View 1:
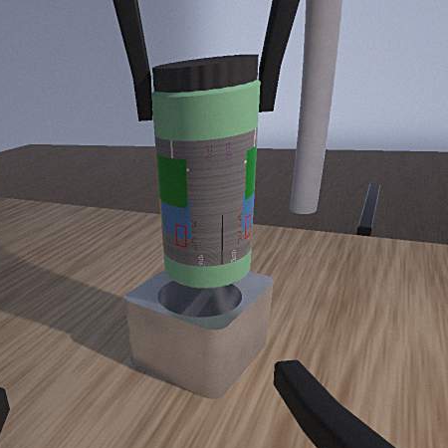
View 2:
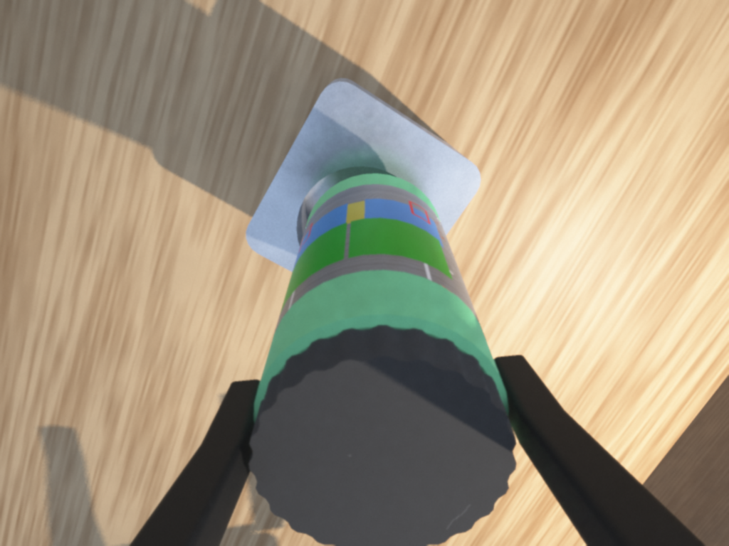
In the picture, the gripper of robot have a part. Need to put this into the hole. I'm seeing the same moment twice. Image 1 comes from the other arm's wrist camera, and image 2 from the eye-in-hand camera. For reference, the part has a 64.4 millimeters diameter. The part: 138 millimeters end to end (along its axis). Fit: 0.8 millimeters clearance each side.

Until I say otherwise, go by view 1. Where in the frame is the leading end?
(206, 267)
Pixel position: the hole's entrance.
(199, 294)
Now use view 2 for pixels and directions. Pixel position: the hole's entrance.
(360, 230)
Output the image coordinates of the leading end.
(373, 239)
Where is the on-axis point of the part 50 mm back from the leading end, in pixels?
(375, 288)
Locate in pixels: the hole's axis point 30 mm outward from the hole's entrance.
(362, 250)
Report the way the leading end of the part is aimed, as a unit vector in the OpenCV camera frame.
[0.00, -0.44, 0.90]
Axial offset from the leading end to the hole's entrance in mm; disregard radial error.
22.4 mm
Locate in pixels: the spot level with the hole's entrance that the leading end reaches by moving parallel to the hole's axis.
(371, 225)
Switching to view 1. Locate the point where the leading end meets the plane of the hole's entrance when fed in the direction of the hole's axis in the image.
(206, 293)
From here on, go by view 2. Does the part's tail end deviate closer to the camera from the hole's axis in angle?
No
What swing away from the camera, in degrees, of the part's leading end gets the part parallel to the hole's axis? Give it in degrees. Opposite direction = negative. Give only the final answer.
3
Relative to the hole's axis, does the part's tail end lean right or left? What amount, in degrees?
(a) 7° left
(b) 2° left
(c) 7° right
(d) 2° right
b
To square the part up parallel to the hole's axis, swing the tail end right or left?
Right
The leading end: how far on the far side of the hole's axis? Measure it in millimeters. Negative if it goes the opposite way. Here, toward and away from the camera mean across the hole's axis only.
-2.1
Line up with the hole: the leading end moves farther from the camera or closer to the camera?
Farther
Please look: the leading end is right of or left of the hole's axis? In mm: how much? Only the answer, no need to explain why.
Right, 5.8 mm
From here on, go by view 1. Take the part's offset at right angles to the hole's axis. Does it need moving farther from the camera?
No.
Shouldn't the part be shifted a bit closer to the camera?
Yes
